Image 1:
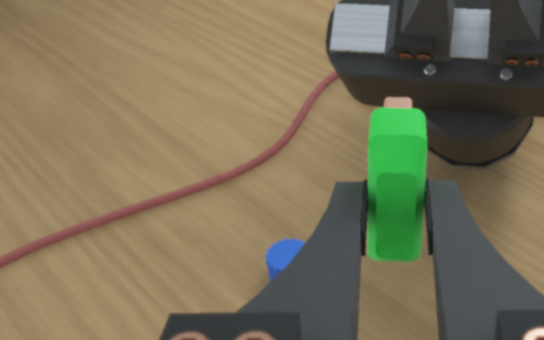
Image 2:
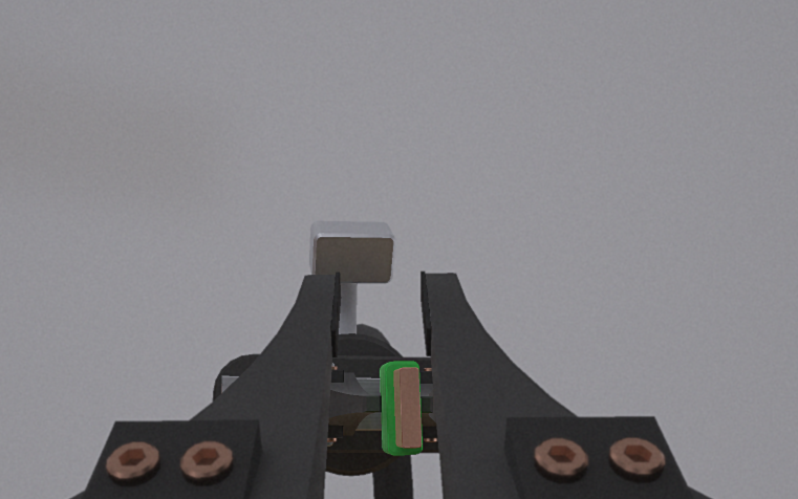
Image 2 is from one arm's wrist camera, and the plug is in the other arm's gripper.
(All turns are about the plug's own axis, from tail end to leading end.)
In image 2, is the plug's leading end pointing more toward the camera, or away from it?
Toward
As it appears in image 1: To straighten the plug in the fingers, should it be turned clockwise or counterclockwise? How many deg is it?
Counterclockwise, 2 degrees
